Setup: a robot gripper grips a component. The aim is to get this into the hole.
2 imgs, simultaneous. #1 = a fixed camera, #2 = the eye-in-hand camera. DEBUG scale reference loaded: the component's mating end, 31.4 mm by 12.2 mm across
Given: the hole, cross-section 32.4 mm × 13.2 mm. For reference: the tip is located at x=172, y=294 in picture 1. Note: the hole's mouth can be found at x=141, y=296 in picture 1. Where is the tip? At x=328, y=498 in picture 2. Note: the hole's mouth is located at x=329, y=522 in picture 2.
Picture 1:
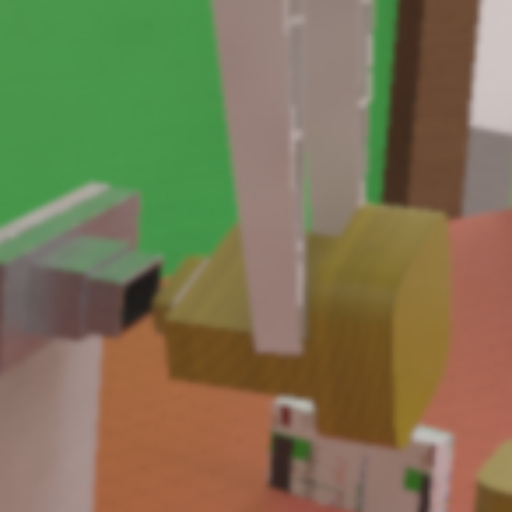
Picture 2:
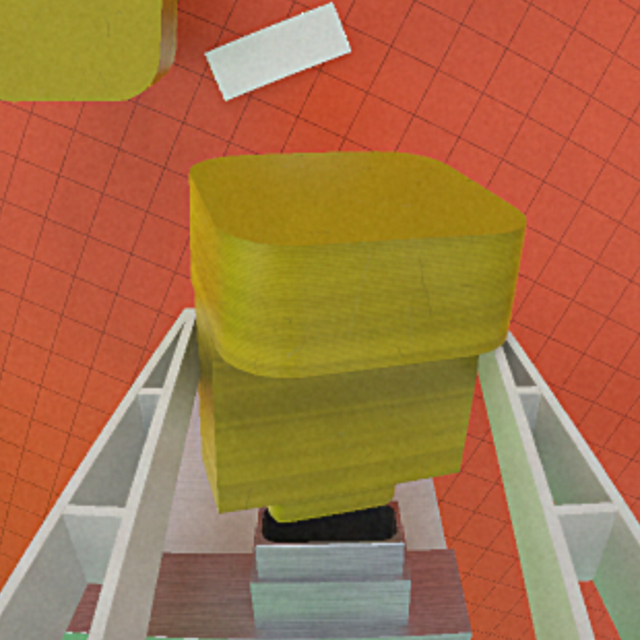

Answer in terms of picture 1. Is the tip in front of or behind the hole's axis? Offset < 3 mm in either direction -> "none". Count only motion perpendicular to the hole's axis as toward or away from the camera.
none
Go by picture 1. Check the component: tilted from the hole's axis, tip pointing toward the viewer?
no
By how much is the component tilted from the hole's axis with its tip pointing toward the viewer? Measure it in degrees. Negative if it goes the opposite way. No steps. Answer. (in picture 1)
-4
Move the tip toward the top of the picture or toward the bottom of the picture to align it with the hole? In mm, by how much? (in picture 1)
down, 2.0 mm
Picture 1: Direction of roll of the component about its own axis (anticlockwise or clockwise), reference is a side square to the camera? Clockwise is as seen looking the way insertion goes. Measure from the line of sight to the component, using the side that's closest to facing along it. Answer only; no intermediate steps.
anticlockwise
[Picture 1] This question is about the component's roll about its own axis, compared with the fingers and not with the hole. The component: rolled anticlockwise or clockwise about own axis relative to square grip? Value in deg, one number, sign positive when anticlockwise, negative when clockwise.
18
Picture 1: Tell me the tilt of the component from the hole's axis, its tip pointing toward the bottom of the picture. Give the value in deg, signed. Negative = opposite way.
0
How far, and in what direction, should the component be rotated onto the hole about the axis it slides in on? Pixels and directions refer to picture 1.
17 degrees clockwise
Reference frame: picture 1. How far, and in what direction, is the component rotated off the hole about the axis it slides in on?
17 degrees counterclockwise
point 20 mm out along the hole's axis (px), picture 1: x=204, y=305
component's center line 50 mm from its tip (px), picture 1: x=331, y=317
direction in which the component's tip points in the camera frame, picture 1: [-0.93, -0.11, 0.36]
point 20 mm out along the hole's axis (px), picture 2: x=327, y=459
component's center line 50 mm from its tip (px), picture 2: x=340, y=315
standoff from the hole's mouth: 9.6 mm
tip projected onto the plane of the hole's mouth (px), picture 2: x=329, y=528
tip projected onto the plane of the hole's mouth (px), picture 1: x=141, y=289
